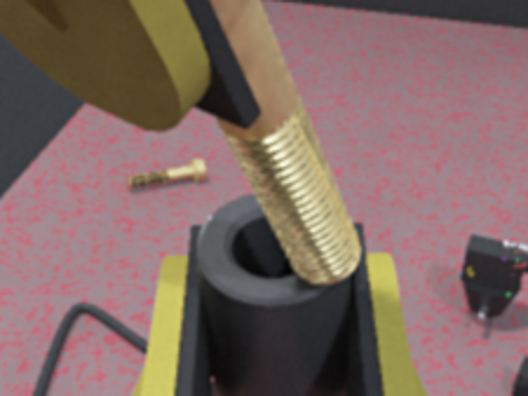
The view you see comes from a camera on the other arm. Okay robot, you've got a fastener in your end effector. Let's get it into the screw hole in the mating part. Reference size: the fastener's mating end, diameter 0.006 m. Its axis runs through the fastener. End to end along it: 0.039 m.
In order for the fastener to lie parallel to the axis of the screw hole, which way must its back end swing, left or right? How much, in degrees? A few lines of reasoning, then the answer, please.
Tip at (326, 255)
10 mm back along its center line: (295, 188)
If it were straight, that would be at (327, 168)
The difference has a component of 32.4 px left
At about 13.14 px/mm, that's 32.4 / 13.14 = 2.5 mm
Its back end leans asin(2.5 / 10) = 14° that way, so its tip points right
Final answer: Right, 14°
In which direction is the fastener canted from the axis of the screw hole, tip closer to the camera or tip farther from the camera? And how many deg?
Farther, 10°
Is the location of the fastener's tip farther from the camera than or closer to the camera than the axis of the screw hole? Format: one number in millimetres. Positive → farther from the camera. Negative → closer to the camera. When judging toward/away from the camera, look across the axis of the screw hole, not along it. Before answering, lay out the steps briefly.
Tip at (326, 255), screw hole at (273, 241)
Gap along the axis ≈ 2.0 mm
Pushed straight in, it lands at (326, 270)
Its miss has a component of 30.3 px closer to the camera
Scale that way ≈ 8.69 px/mm
Offset = 30.3 / 8.69 = 3.5 mm
Final answer: -3.5
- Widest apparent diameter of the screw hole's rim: 86 px
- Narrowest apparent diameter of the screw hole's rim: 63 px
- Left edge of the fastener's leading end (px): (293, 260)
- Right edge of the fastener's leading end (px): (361, 249)
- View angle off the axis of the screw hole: 43°
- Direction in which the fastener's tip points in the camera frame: [0.29, 0.58, 0.76]
